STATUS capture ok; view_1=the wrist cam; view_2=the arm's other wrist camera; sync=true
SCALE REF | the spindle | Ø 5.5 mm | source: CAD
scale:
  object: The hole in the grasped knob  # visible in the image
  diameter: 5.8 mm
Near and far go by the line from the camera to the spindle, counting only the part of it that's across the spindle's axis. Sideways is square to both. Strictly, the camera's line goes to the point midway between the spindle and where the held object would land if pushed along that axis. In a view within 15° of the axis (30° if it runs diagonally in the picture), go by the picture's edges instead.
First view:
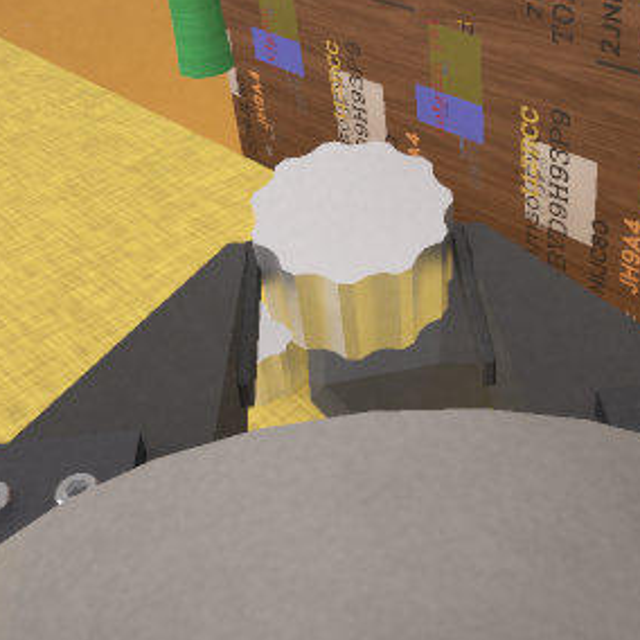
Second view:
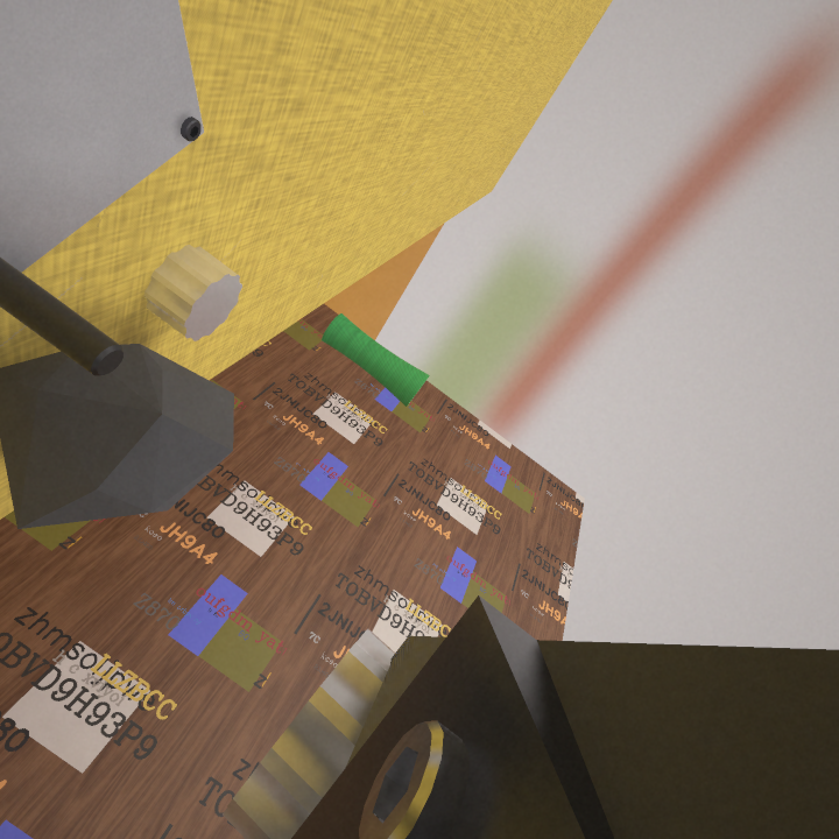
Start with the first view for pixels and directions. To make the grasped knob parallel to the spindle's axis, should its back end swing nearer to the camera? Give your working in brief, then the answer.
Leading end at (357, 283)
10 mm back along its center line: (353, 239)
If it were straight, that would be at (351, 230)
The difference has a component of 8.1 px nearer to the camera
At about 3.64 px/mm, that's 8.1 / 3.64 = 2.2 mm
Its back end leans asin(2.2 / 10) = 13° that way, so its leading end points further from the camera
So: no
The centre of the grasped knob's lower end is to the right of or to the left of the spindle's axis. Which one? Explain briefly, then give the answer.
Leading end at (357, 283), spindle at (246, 533)
Gap along the axis ≈ 52.7 mm
Pushed straight on, it lands at (383, 506)
Its miss has a component of 140.1 px to the right
Scale that way ≈ 5.36 px/mm
Offset = 140.1 / 5.36 = 26.1 mm
So: right
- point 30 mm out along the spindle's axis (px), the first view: (218, 416)
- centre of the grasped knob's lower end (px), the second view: (302, 712)
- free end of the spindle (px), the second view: (110, 362)
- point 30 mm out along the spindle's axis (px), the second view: (280, 486)
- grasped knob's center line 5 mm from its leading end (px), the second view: (327, 736)
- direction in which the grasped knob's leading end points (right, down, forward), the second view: [-0.78, -0.60, 0.19]
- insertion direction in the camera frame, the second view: [-0.80, -0.60, -0.03]
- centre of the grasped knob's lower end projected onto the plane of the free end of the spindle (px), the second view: (14, 505)
